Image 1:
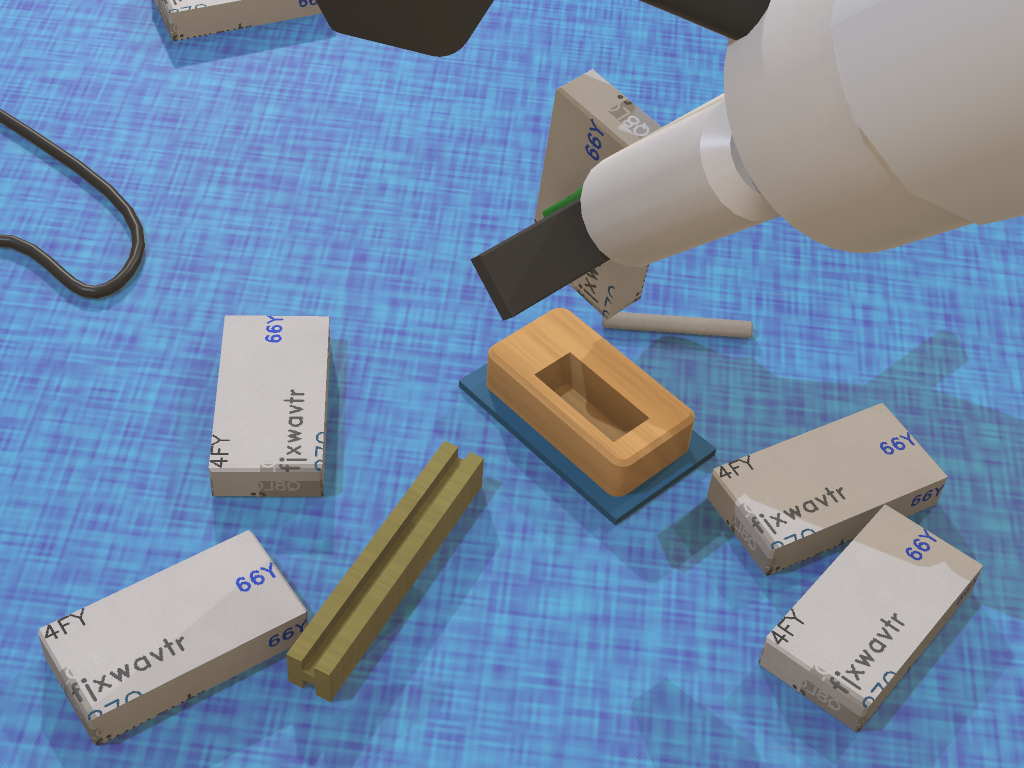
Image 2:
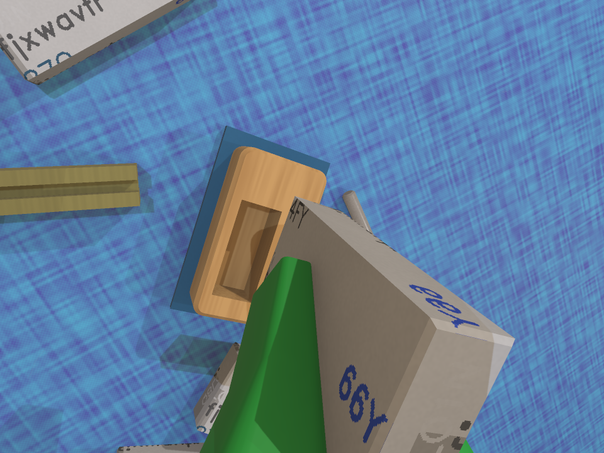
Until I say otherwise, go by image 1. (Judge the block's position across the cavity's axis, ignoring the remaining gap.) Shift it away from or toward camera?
Toward
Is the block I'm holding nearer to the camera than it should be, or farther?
It's farther than it should be.
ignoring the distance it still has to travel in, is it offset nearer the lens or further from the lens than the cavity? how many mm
further from the lens, 6.7 mm
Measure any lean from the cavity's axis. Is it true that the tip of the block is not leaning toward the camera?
Yes
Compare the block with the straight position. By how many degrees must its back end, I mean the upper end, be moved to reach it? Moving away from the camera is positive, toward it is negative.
+6°
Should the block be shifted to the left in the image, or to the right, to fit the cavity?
It should be shifted to the right.
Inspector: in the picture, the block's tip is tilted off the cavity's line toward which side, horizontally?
Left
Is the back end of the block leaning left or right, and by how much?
Right, 3°
